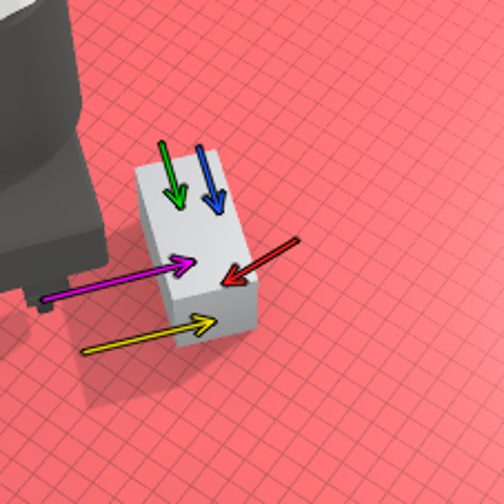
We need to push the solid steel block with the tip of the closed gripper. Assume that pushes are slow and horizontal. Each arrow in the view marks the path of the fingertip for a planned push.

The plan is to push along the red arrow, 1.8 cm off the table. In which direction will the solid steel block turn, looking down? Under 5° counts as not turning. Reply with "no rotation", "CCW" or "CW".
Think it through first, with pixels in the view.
The push goes from [296, 240] to [225, 283].
In the view, it goes mostly left.
The center of mass is at [196, 248].
The push's line passes below the center of mass.
Pushing left, below the center of mass, turns it clockwise.
Answer: CW
